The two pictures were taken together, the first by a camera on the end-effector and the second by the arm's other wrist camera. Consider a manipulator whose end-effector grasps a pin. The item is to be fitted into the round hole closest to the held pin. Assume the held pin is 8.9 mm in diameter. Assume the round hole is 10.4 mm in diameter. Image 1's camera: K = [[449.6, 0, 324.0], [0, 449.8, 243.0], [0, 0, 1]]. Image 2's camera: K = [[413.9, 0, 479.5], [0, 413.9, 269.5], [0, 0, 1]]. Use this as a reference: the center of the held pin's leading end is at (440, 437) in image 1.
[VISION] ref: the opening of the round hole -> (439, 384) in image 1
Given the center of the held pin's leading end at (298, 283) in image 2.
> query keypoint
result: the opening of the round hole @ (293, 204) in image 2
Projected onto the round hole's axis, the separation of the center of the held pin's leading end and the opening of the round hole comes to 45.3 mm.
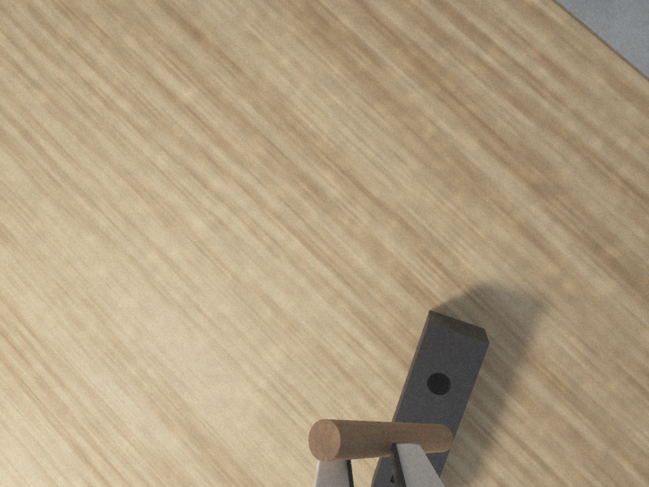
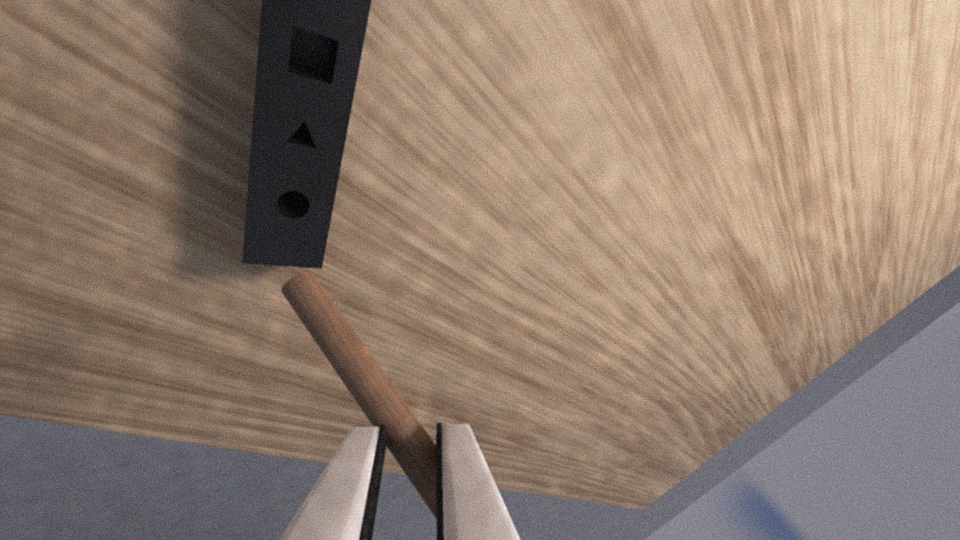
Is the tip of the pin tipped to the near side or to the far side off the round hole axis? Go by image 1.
far side

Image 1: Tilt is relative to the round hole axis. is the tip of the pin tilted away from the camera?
yes

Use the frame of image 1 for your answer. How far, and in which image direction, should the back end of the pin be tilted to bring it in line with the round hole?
21.3° to the right

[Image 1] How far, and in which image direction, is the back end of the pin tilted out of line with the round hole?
21.3° to the left
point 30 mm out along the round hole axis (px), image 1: (439, 416)
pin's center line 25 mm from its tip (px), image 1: (410, 438)
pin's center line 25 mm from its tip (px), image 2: (351, 359)
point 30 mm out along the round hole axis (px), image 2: (297, 251)
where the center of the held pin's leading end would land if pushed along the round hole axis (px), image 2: (292, 205)
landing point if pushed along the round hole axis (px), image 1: (440, 384)

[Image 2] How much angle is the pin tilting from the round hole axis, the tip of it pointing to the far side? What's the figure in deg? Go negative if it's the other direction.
-23.4

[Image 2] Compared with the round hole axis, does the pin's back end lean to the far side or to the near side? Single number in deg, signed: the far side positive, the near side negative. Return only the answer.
23.4
